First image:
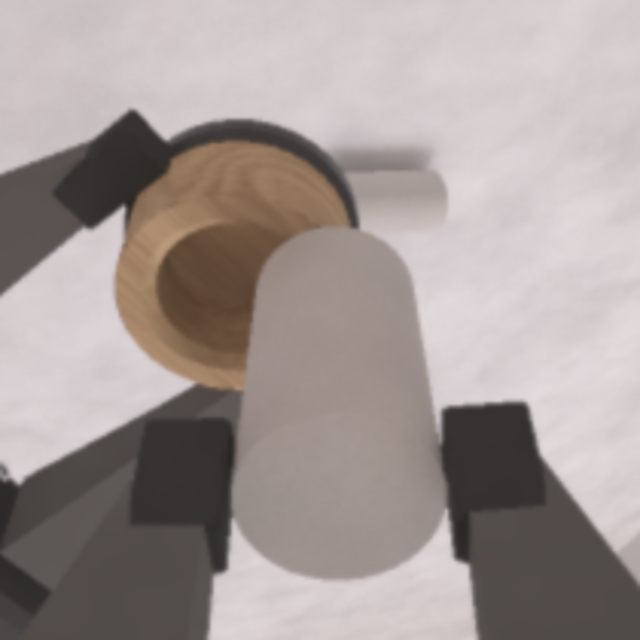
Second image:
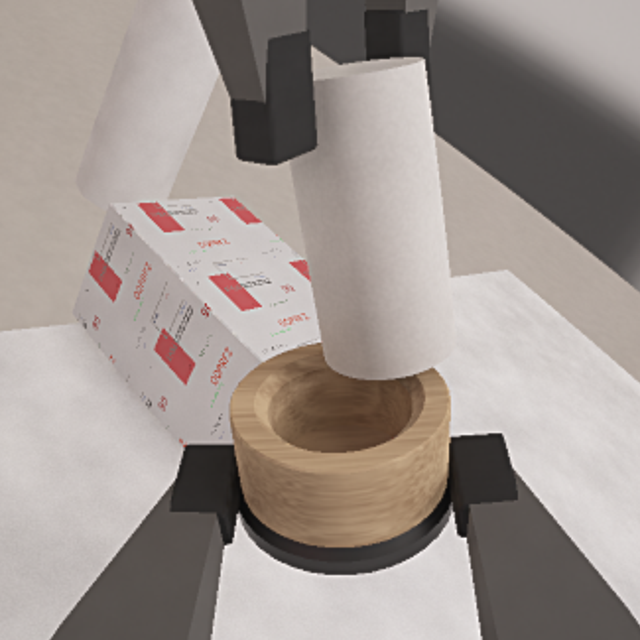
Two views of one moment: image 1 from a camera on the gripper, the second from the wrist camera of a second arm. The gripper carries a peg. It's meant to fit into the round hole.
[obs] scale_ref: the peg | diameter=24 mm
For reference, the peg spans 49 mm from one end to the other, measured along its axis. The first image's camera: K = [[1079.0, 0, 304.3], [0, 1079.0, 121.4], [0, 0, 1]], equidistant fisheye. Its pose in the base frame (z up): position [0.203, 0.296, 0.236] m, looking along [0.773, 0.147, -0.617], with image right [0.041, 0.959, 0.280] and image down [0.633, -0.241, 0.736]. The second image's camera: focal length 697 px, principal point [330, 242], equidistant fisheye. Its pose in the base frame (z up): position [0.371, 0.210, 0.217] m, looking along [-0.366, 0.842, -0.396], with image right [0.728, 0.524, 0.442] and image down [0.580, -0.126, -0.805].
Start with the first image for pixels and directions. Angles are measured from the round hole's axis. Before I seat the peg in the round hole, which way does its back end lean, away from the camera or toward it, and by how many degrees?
Toward the camera, by 7 degrees.
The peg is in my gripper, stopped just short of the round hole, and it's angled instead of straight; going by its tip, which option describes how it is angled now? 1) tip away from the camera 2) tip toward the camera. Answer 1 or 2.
1
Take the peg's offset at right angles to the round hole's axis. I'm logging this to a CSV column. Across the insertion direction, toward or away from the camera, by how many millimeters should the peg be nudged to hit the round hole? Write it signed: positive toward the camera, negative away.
-2.1
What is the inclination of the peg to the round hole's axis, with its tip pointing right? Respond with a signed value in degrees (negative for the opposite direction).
+1
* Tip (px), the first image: [335, 299]
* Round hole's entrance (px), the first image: [232, 298]
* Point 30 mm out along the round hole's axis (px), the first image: [216, 428]
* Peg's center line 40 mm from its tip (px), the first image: [338, 454]
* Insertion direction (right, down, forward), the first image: [0.02, -0.43, 0.90]
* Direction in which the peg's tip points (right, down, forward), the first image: [0.02, -0.31, 0.95]
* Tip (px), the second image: [389, 345]
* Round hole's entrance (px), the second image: [339, 397]
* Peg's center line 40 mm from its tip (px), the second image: [358, 125]
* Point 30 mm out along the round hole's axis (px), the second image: [328, 229]
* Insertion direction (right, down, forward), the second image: [0.06, 0.92, 0.40]
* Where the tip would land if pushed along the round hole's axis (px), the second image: [390, 353]
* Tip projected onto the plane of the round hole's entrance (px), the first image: [335, 292]
